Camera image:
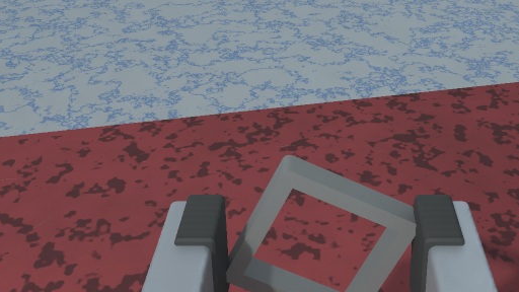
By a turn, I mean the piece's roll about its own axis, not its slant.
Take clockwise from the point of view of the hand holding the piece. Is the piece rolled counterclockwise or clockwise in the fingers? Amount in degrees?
clockwise, 26°
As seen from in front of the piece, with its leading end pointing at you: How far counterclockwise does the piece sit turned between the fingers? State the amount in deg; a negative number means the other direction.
26
